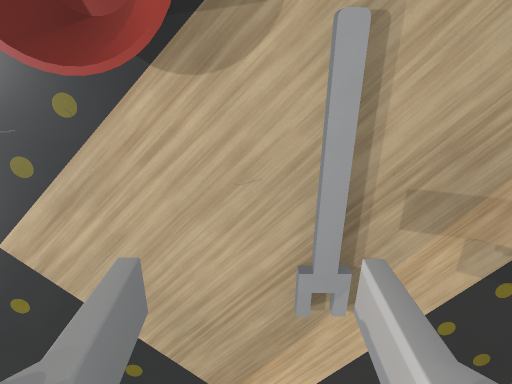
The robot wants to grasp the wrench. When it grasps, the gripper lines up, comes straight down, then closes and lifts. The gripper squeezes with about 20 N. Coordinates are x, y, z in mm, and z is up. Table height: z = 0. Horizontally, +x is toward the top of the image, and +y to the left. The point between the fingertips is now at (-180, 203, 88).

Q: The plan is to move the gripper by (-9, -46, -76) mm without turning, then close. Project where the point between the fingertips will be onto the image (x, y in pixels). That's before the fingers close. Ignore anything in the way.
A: (338, 205)

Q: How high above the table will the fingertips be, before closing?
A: 12 mm

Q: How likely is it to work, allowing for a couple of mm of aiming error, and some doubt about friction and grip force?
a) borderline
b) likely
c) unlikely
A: c
